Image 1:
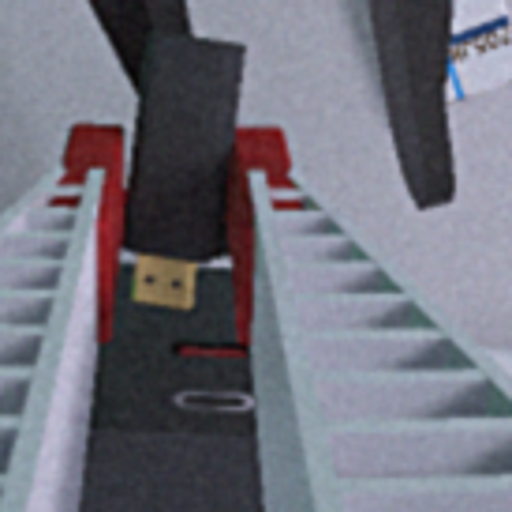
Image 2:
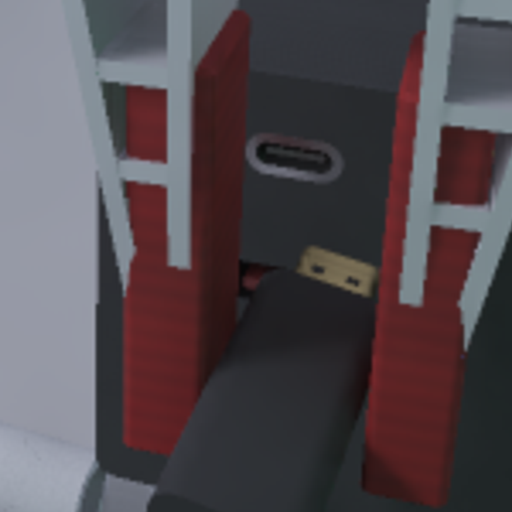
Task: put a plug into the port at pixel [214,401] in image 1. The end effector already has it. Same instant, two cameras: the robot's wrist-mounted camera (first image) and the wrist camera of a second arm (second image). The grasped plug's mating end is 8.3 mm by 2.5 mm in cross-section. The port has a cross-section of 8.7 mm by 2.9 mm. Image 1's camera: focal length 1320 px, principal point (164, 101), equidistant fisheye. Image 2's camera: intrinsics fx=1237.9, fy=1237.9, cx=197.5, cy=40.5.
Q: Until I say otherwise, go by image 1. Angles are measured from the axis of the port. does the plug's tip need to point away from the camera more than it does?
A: yes
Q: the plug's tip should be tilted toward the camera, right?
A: no
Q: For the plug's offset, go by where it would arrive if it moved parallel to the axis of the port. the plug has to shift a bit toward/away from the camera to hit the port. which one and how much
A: toward, 4.4 mm
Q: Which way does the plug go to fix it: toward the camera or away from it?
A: Toward the camera, 4.4 mm.
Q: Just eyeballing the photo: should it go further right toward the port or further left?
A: It should go further right.
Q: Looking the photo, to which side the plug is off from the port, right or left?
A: Left
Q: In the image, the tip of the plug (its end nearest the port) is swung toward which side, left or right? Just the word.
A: left
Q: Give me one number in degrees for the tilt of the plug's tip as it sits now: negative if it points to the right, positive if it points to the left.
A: +5.0°
